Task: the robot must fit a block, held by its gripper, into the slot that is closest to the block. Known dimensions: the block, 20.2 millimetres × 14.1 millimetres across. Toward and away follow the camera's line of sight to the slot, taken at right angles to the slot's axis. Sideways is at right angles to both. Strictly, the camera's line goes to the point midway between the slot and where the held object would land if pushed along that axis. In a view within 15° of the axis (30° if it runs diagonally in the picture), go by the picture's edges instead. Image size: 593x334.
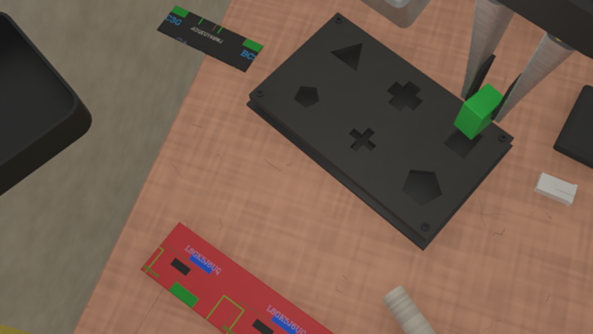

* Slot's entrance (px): [464, 139]
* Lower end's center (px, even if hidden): [473, 122]
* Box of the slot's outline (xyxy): [444, 121, 483, 157]
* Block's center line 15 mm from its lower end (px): [480, 110]
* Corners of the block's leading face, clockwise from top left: [454, 124], [476, 106], [492, 120], [470, 139]
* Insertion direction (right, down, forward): [0.03, 0.40, 0.92]
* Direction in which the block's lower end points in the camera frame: [0.03, 0.40, 0.92]
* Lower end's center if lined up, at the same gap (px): [473, 122]
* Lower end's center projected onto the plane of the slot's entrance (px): [464, 139]
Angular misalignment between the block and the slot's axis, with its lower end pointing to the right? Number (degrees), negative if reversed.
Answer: 0
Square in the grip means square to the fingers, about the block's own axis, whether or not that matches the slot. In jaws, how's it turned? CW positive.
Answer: +7°
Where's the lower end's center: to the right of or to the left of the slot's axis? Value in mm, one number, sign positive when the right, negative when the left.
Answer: 0.1
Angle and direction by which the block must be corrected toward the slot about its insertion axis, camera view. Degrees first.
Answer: 6° counterclockwise
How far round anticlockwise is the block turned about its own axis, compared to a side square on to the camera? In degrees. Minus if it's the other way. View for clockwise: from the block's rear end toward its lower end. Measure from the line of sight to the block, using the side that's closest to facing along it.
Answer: -18
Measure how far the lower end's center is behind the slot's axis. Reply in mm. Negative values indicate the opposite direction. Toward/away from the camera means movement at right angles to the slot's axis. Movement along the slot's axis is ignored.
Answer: -0.1
